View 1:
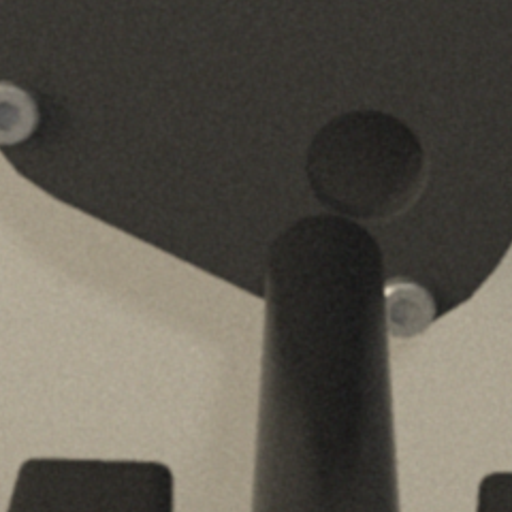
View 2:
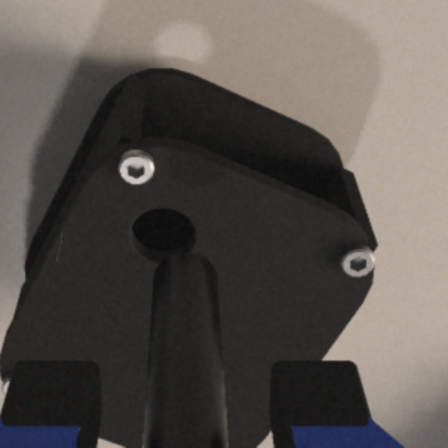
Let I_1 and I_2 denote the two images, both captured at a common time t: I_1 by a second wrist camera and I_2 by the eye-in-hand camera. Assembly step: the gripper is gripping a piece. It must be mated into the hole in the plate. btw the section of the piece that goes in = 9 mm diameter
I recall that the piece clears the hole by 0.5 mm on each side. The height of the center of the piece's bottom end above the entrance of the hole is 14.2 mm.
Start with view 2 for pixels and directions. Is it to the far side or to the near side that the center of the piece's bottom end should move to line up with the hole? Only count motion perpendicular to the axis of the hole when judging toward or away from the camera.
far side

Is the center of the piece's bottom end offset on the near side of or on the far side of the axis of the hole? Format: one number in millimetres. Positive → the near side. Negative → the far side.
2.5

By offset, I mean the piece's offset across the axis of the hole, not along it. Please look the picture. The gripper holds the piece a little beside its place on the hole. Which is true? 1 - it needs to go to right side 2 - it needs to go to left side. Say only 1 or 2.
2

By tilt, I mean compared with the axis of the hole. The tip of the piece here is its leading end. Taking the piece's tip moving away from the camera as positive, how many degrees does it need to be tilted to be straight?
-5°

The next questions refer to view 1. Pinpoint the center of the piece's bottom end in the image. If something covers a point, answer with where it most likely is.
(325, 266)

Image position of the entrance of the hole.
(367, 167)

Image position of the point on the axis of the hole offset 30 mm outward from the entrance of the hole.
(380, 340)

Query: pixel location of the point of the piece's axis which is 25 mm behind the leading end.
(325, 475)

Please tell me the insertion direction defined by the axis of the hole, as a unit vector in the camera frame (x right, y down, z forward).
[0.00, -0.27, 0.96]

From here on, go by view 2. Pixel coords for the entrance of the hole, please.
(162, 236)

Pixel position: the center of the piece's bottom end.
(185, 280)

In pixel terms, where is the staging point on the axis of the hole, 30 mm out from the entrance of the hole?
(156, 375)

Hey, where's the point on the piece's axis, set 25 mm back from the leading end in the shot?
(185, 403)

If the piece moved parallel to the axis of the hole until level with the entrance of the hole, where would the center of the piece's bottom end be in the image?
(185, 223)

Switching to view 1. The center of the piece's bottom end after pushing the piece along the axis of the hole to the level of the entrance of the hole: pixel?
(324, 192)

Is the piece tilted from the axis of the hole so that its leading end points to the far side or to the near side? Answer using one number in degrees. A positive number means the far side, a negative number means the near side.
-5

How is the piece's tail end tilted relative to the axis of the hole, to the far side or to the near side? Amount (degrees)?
far side, 5°
